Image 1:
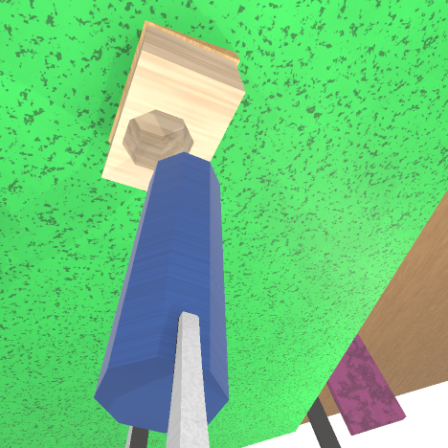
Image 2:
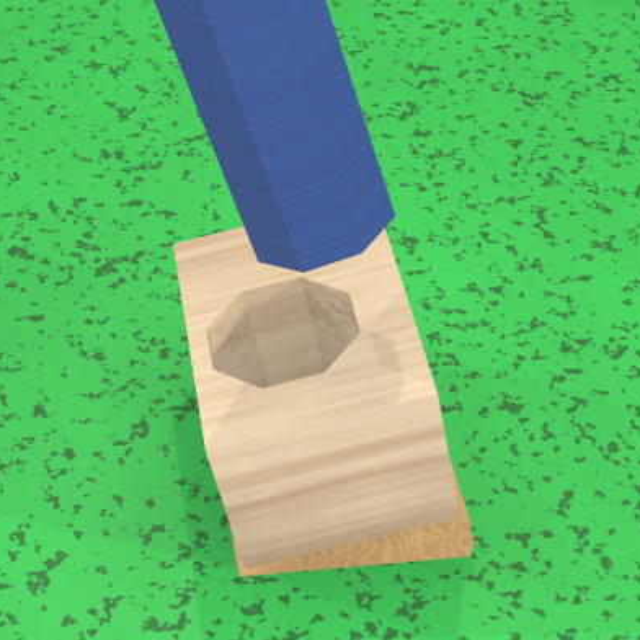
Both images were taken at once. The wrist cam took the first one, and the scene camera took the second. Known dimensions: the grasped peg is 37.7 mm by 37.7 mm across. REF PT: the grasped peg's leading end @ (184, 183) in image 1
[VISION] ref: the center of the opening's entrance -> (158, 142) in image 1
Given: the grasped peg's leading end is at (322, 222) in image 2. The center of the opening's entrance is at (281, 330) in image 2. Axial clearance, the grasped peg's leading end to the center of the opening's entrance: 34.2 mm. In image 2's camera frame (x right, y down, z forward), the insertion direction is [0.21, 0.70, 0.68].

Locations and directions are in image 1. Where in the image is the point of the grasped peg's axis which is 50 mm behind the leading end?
(178, 237)

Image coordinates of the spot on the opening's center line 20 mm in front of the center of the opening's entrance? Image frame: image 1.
(156, 160)

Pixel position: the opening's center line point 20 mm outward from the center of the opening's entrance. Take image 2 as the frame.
(267, 277)

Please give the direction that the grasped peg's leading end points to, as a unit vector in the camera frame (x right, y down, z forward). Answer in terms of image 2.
[0.31, 0.72, 0.62]

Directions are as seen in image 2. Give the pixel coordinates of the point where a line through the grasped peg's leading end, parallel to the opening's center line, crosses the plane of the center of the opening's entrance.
(343, 317)

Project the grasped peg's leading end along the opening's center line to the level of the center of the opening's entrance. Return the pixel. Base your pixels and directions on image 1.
(184, 152)

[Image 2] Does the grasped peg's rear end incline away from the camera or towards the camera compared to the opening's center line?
Away

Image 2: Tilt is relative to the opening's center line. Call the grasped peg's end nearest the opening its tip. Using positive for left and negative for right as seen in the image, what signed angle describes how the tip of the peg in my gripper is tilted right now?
-5.6°

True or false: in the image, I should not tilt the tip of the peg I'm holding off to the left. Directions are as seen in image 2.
False

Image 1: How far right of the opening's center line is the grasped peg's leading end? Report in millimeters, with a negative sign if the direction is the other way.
16.6

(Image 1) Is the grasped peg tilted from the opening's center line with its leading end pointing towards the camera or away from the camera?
Away

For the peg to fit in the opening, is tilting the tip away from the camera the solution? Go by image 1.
No
